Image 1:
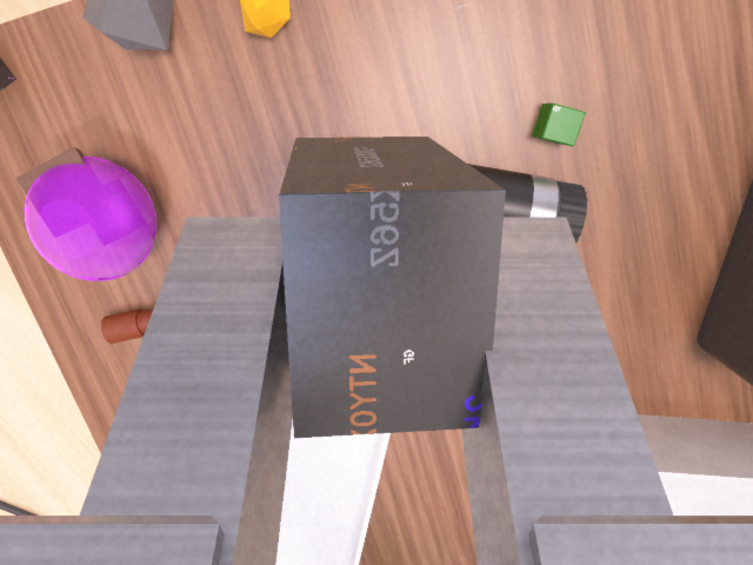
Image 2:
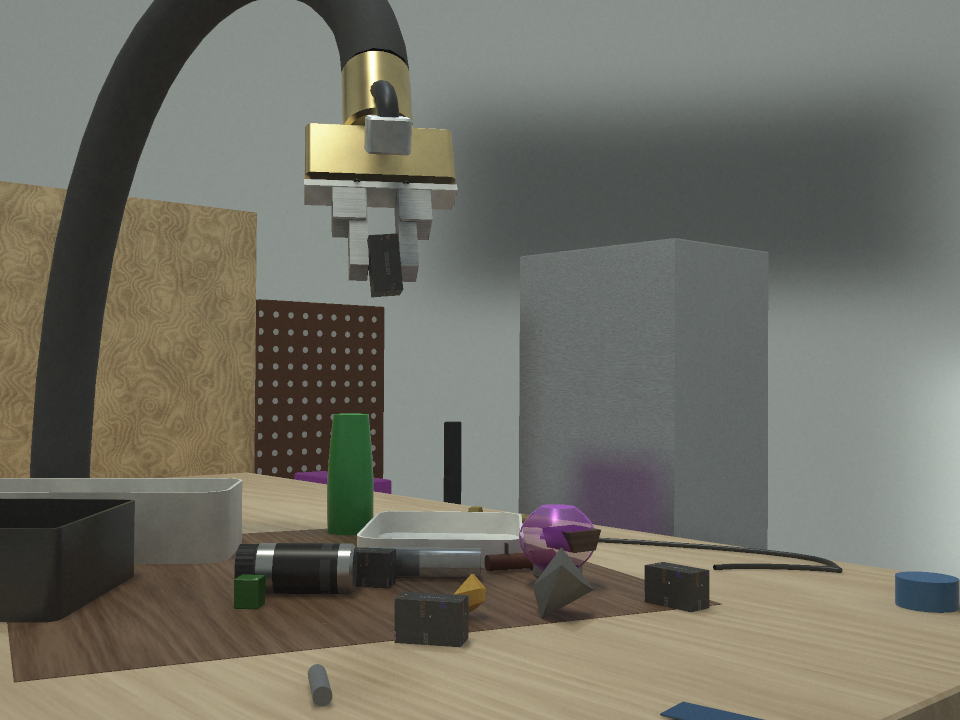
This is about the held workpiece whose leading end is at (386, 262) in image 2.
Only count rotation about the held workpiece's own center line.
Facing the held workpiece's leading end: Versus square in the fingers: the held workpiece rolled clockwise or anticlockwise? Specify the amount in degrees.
anticlockwise, 5°

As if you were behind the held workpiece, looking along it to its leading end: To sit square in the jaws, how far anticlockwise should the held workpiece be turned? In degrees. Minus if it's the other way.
5
